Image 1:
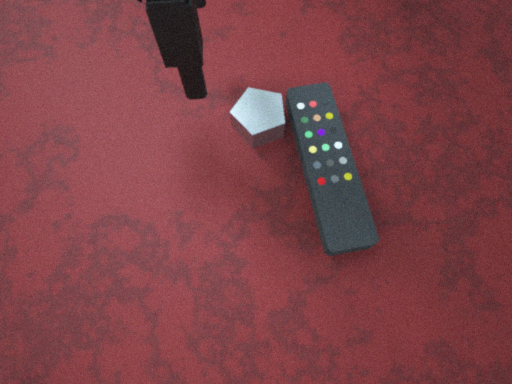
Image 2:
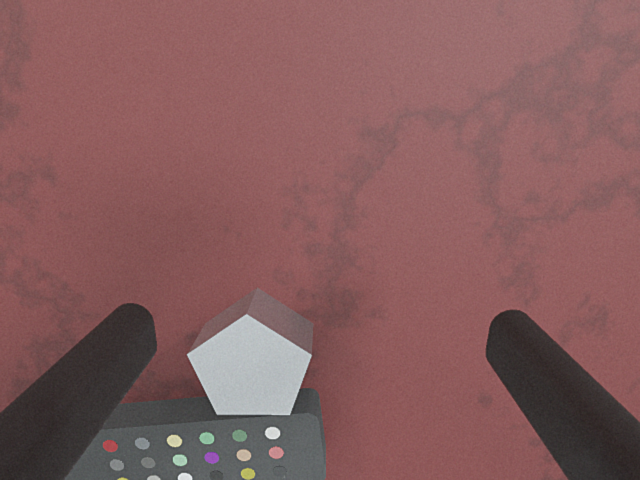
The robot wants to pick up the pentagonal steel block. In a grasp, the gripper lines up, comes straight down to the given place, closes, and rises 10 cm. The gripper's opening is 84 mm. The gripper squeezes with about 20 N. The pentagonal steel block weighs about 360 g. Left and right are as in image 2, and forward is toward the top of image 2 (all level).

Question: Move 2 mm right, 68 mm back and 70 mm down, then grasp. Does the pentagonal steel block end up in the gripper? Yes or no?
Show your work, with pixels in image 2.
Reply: Open fingertips: (240, 377) and (412, 380)
Their height above the table: 7 mm
Way in: a finger hits the pentagonal steel block at (218, 389).
Answer: No

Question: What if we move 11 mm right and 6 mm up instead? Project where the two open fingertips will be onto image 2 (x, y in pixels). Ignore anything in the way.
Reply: (193, 344) and (542, 350)

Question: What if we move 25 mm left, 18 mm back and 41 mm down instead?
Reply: (142, 316) and (366, 319)
